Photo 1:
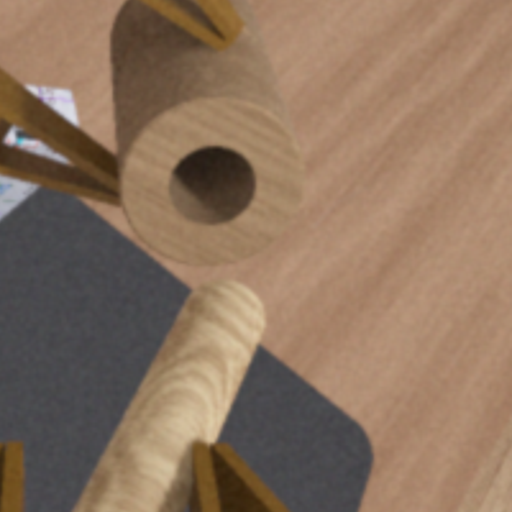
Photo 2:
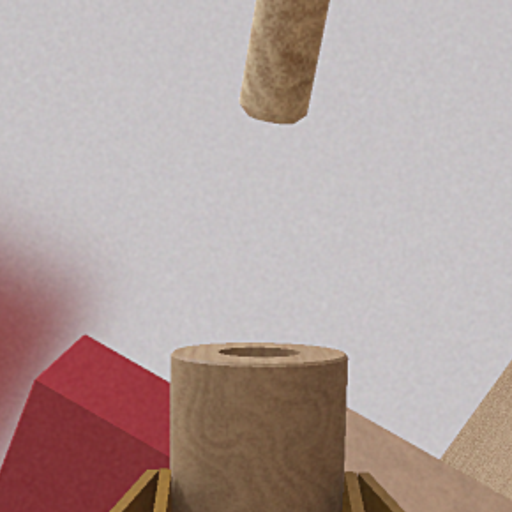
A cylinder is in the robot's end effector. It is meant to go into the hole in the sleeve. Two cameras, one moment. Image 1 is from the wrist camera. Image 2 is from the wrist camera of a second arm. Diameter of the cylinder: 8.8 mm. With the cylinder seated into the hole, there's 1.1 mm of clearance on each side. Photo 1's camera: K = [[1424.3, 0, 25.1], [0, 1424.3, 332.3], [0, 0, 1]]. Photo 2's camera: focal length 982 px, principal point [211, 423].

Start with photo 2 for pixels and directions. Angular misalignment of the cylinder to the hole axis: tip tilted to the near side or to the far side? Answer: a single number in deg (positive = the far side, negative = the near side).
+16
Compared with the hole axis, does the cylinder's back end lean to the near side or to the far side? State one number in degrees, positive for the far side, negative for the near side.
-16
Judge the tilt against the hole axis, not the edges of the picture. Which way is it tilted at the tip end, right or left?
left
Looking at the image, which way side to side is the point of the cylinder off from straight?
Left
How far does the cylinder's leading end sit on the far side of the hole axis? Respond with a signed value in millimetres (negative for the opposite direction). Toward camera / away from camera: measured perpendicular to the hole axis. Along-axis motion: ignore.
-0.4
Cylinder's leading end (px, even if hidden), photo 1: [227, 310]
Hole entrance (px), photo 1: [212, 186]
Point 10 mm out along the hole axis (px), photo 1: [219, 221]
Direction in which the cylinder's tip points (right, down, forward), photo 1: [0.35, -0.49, 0.80]
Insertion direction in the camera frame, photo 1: [0.03, -0.52, 0.85]
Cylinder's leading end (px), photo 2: [271, 118]
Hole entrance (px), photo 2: [259, 352]
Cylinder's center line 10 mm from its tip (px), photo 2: [286, 35]
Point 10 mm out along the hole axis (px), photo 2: [260, 276]
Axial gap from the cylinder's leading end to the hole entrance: 29.8 mm
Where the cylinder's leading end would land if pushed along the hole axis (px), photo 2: [266, 352]
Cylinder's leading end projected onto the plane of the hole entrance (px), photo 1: [205, 191]
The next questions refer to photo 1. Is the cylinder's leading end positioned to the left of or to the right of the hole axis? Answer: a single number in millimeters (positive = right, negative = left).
-1.0
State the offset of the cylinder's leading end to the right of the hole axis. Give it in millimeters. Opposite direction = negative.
-1.0
